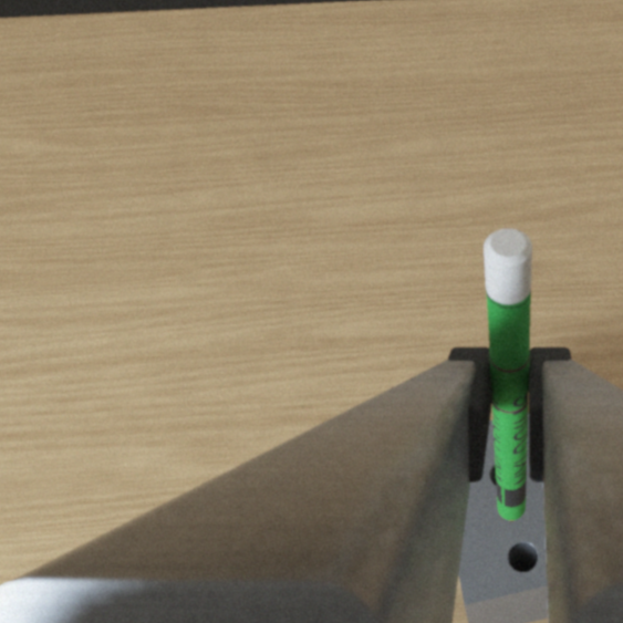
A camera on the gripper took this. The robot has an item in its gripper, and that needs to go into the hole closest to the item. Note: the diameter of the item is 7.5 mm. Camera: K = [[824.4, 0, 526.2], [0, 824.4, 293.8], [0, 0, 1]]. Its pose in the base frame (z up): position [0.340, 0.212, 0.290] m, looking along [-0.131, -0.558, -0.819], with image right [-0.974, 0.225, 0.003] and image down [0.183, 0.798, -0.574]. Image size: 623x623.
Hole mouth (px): (523, 556)
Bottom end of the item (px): (511, 520)
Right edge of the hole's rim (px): (537, 556)
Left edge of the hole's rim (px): (508, 557)
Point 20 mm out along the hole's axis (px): (522, 534)
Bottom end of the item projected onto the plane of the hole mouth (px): (513, 553)
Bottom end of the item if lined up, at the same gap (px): (522, 524)

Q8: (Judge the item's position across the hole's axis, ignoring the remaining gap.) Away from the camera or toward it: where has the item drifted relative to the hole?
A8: Away from it

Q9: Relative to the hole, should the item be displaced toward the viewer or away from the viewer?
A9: Toward the viewer

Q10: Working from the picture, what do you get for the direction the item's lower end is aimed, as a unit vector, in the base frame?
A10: [0.01, 0.00, -1.00]

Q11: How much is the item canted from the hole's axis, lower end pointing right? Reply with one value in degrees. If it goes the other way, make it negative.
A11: 0

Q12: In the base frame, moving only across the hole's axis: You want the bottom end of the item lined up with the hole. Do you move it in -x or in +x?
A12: -x

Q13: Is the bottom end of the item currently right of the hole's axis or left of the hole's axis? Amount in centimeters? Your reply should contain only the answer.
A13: Left, 0.30 cm

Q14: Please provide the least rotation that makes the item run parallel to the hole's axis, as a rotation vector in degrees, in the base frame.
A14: [0, 0, 0]

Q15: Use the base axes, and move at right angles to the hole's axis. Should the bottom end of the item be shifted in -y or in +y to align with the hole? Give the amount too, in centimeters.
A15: +y, 0.16 cm

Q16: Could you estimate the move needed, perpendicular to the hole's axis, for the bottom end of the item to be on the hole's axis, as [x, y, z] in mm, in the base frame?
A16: [-2.8, 1.6, 0.0]
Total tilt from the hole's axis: 0°
